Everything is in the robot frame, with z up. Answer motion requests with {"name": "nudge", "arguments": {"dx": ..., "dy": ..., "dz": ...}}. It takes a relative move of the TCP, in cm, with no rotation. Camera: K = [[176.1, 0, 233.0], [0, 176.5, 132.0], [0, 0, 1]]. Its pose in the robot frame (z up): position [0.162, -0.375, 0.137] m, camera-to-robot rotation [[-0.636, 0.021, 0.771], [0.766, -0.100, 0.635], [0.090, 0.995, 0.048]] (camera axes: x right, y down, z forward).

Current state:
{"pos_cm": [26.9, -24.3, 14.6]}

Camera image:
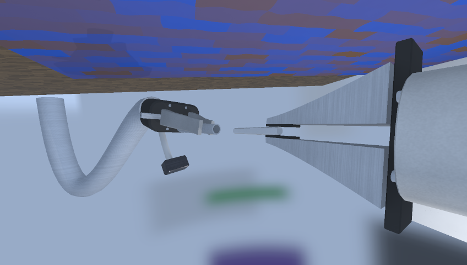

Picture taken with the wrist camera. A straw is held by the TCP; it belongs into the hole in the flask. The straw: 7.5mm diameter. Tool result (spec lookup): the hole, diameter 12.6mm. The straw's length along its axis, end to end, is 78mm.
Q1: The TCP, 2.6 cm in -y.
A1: {"name": "nudge", "arguments": {"dx": 0.0, "dy": -2.6, "dz": 0.0}}
